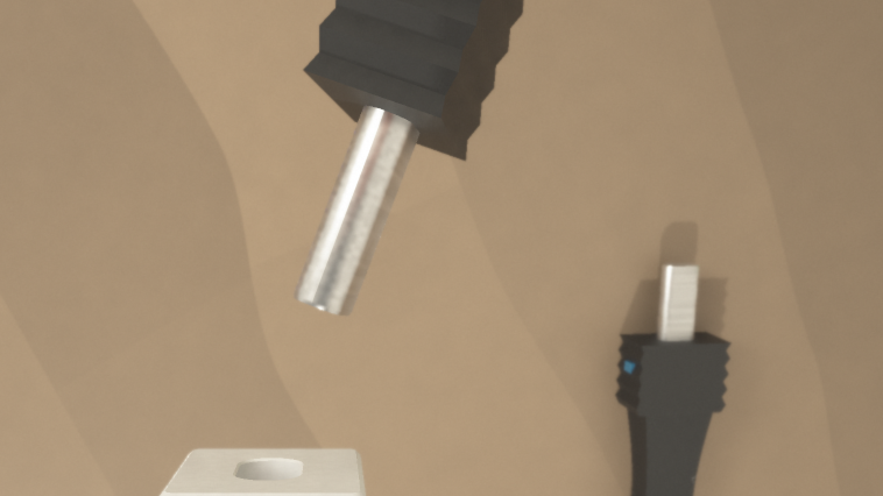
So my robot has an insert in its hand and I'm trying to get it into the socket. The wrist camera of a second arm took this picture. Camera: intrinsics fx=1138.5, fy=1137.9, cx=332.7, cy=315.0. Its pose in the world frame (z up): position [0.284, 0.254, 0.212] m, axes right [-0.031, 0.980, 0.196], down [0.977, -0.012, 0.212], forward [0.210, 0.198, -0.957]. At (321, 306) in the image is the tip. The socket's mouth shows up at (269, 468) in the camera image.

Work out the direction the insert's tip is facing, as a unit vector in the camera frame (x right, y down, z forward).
[-0.35, 0.93, 0.06]
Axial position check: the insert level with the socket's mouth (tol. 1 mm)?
No
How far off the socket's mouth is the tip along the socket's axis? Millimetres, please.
12.5 mm
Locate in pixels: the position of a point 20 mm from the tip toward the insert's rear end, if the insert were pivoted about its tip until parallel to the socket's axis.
(321, 43)
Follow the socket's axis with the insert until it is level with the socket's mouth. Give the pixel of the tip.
(321, 468)
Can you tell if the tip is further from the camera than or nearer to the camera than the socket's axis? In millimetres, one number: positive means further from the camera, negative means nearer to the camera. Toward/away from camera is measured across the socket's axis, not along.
+0.1
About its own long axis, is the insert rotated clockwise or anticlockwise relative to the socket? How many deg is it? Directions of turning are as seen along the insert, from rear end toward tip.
Clockwise, 12 degrees
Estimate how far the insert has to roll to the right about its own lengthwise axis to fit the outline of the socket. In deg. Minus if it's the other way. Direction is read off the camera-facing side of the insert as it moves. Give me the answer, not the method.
+12
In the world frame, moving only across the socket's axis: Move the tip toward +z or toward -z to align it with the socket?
-z
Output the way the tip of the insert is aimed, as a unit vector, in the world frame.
[0.94, -0.35, 0.07]
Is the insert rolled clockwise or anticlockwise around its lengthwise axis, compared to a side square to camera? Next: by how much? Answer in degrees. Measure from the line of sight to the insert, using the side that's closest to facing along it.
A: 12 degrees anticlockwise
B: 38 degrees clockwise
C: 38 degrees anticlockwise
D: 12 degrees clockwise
D
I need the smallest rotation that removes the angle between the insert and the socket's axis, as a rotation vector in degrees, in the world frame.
[-3, -4, 20]
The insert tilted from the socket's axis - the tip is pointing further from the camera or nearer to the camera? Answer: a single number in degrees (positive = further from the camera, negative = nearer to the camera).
+1
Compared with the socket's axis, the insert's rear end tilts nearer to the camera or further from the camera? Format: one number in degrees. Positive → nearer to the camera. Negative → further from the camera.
+1
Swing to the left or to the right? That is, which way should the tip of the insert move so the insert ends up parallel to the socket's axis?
Right
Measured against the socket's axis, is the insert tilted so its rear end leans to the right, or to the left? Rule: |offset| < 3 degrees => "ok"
Right
